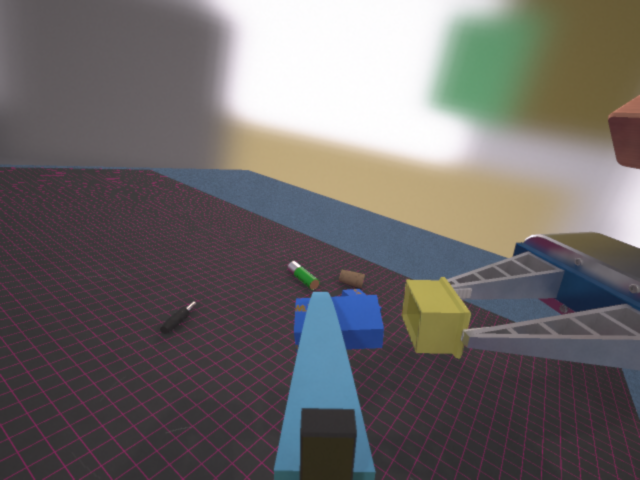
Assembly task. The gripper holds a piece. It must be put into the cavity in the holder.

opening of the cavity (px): (410, 314)
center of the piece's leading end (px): (379, 320)
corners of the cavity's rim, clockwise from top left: (406, 288), (419, 314), (414, 342), (403, 313)
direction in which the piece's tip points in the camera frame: [1.00, -0.05, -0.02]
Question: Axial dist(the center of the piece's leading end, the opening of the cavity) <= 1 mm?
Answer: no
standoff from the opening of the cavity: 18.7 mm
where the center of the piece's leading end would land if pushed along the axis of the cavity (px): (416, 321)
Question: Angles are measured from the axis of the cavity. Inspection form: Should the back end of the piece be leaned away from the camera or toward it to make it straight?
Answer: The back end should be leaned 3° toward the camera.
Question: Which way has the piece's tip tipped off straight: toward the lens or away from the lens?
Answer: Toward the lens, by 3°.
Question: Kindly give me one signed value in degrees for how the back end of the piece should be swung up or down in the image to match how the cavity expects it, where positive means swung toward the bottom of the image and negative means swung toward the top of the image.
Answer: -4°
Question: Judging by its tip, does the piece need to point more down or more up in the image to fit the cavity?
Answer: down
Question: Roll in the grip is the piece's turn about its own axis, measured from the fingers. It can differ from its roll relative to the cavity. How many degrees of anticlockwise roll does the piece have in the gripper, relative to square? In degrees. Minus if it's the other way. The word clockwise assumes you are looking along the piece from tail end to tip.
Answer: -11
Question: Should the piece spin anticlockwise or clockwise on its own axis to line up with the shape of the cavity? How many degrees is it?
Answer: 13° anticlockwise
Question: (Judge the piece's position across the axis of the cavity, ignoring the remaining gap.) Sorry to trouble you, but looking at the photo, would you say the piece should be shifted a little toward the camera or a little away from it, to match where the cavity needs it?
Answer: away
